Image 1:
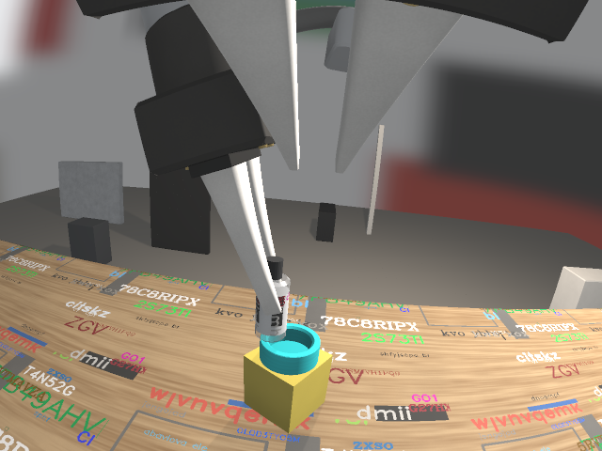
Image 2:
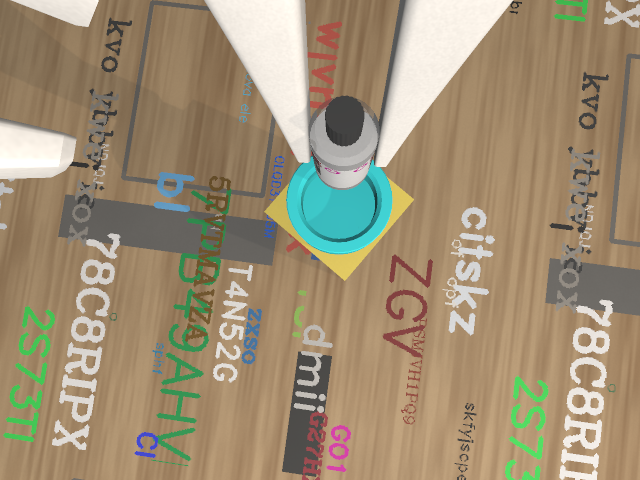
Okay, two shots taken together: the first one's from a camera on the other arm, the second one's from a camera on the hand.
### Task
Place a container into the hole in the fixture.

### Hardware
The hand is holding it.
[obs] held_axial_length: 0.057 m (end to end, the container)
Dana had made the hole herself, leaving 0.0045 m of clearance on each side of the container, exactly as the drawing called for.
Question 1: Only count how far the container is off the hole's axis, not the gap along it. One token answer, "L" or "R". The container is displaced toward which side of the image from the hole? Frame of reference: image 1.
L

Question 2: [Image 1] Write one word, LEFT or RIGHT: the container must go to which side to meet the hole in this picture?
RIGHT

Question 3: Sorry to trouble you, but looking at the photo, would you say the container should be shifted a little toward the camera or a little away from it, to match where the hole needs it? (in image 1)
toward
